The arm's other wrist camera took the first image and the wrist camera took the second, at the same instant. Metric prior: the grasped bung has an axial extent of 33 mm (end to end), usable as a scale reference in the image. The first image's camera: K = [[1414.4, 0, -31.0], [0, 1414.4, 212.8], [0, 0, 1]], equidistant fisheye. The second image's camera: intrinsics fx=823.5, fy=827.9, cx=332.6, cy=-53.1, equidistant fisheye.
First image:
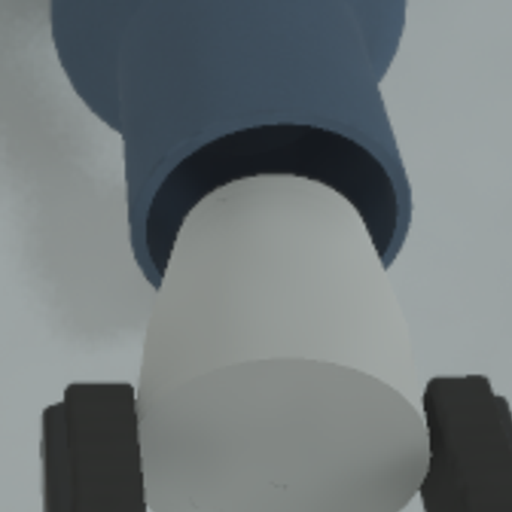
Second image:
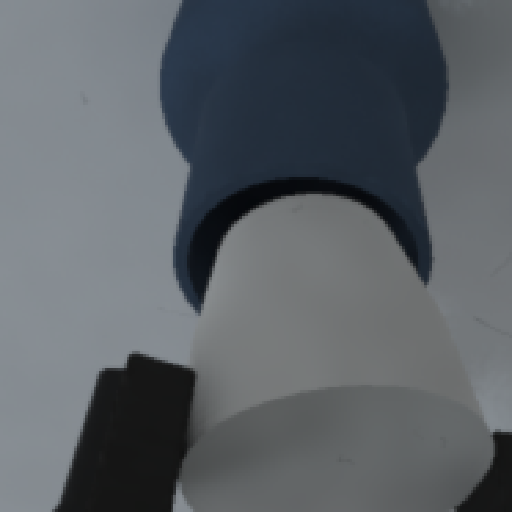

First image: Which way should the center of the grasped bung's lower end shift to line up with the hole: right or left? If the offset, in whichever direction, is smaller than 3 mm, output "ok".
ok
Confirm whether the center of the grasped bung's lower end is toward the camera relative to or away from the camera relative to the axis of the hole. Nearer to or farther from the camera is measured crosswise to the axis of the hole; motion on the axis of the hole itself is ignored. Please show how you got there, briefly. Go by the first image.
The first image: leading end at (272, 250), hole at (272, 226)
The second image: leading end at (307, 264), hole at (302, 270)
Let g be the gap along the axis, d the offset away from the first image's camera, and s the offset to the right in the first image
s ≈ -0.5 mm
In the first image it looks 2.7 mm out along the axis: 0.66 g + 0.75 d = 2.7
In the second image it looks -0.8 mm out along the axis: 0.66 g - 0.75 d - 0.02 s = -0.8
Solving: g = 1.4 mm, d = 2.3 mm
=> away
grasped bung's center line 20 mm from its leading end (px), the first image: (277, 373)
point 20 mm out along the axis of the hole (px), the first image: (294, 348)
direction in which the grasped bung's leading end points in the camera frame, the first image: [0.13, -0.64, 0.76]
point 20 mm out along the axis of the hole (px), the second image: (303, 386)
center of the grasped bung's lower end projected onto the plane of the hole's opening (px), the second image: (307, 256)
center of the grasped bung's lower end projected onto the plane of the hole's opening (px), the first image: (270, 241)
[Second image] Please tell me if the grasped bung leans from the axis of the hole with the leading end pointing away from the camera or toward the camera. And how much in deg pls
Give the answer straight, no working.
1° toward
